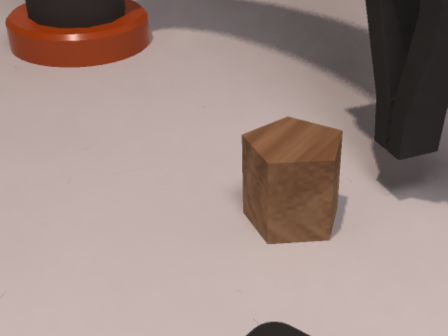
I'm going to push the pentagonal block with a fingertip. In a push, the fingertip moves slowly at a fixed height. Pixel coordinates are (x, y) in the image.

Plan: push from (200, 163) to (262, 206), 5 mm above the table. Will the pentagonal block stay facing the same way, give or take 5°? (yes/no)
no
